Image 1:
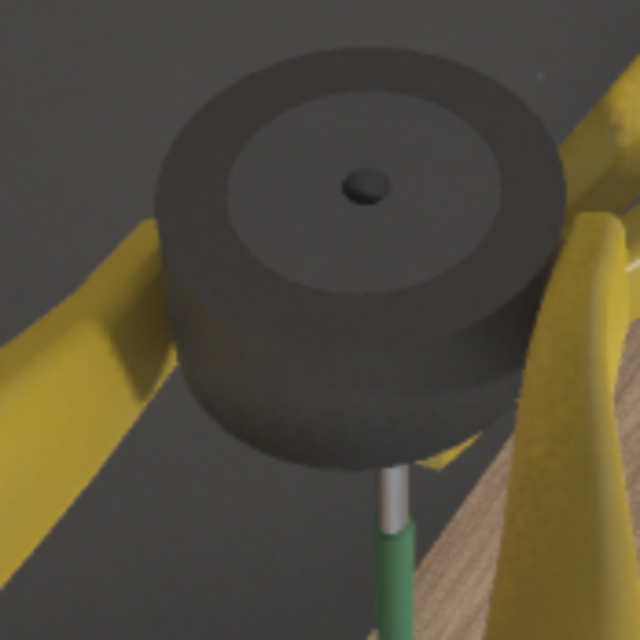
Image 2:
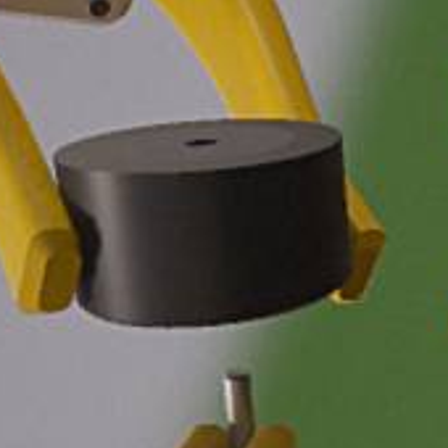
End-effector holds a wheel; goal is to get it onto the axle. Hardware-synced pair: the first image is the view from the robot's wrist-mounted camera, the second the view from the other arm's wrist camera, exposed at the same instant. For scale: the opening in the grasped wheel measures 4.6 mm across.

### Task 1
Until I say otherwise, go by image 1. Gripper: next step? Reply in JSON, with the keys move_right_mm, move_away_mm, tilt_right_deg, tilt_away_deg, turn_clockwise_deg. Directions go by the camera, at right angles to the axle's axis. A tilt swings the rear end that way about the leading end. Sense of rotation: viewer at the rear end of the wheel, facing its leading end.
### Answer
{"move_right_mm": 2.2, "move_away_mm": 5.8, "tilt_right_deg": -1, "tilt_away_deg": 1, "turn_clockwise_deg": 0}
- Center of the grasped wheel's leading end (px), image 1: (368, 314)
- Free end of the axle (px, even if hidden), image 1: (389, 332)
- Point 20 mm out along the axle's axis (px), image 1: (387, 217)
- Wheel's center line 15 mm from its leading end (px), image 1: (367, 223)
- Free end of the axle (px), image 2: (236, 372)
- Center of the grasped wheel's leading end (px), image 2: (218, 284)
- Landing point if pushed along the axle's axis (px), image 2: (225, 357)
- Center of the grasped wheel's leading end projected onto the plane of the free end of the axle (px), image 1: (370, 376)
